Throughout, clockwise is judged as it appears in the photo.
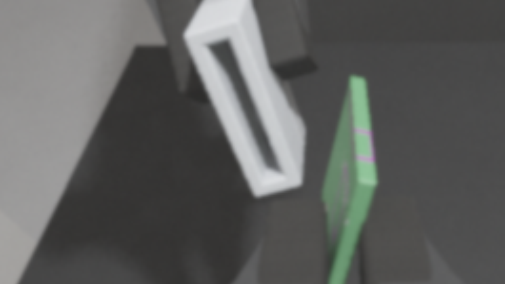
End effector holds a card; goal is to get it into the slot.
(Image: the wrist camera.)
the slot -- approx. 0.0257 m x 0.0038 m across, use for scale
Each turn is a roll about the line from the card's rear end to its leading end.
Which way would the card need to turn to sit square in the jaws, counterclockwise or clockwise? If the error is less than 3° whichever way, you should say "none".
counterclockwise
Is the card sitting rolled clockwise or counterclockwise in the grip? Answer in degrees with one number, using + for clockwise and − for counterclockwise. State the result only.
14.7
